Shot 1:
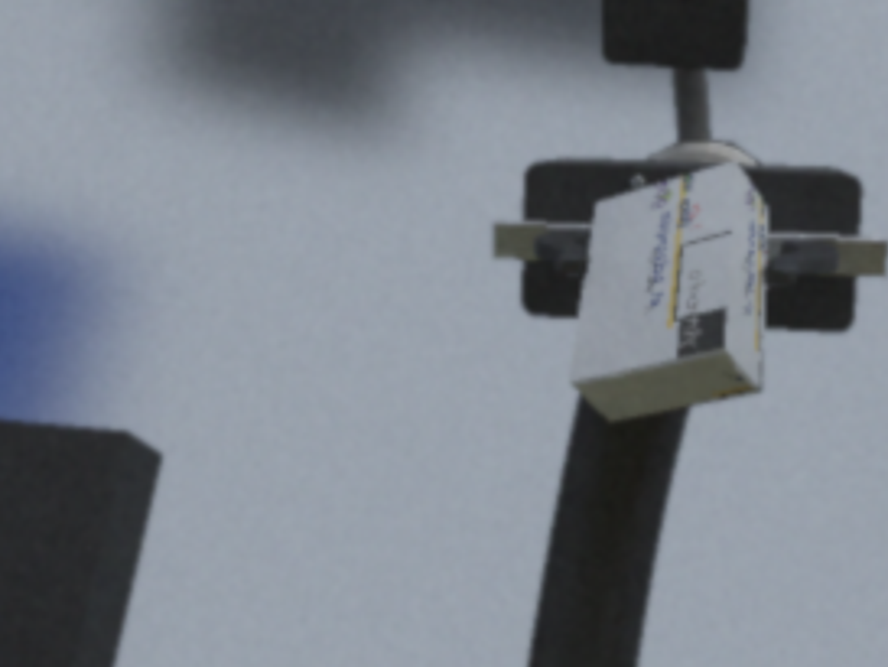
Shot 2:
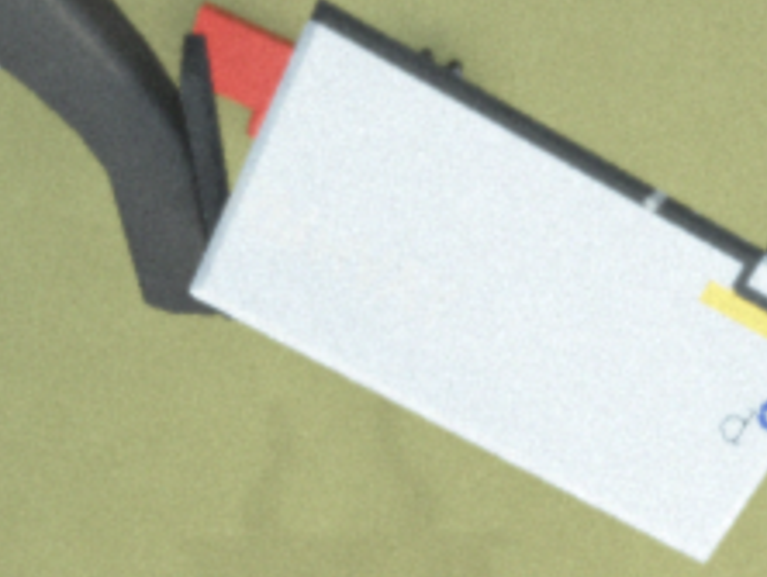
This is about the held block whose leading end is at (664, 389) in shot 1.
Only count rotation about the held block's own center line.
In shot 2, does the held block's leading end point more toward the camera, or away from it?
away
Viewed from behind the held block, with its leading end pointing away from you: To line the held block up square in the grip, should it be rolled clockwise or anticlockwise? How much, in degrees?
27° anticlockwise
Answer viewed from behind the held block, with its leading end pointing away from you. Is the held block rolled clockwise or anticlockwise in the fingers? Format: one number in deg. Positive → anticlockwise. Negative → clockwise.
-27
